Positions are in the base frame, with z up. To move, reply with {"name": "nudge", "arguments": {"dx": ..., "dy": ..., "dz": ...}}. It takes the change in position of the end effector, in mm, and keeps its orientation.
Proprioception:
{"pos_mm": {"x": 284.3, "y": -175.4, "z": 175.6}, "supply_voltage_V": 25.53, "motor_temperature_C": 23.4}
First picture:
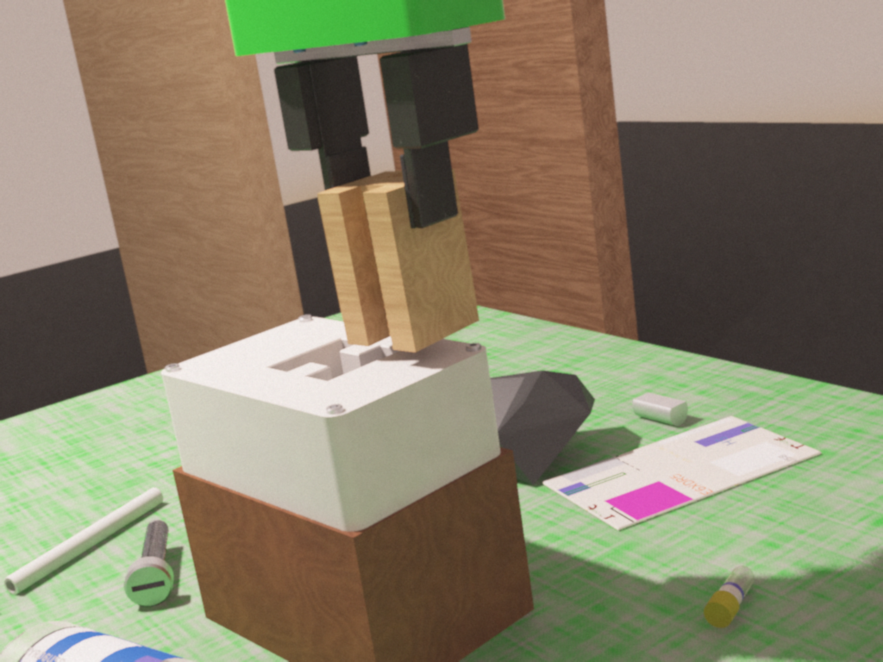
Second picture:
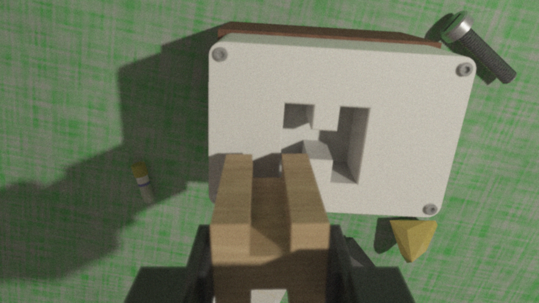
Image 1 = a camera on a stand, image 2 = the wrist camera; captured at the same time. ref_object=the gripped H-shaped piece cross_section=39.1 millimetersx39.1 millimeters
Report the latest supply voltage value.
25.53 V
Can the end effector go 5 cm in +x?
{"name": "nudge", "arguments": {"dx": 50.0, "dy": 0.0, "dz": 0.0}}
